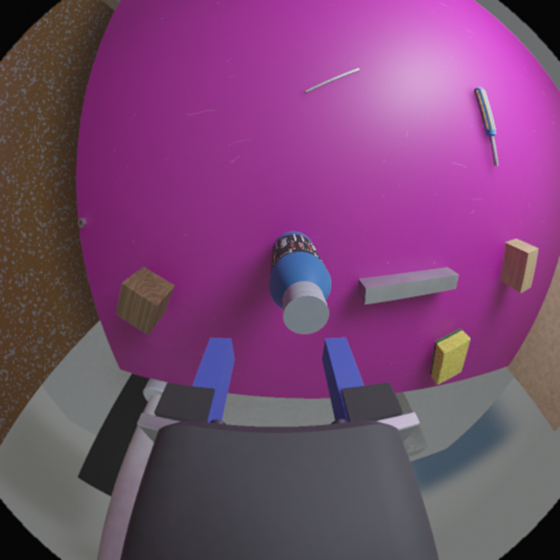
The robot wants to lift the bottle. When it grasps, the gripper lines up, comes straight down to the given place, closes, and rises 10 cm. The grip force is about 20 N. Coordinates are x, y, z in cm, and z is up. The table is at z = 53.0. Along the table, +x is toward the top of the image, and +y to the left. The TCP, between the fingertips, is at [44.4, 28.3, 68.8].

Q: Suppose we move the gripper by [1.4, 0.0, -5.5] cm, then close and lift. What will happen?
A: A finger hits the bottle on the way in.
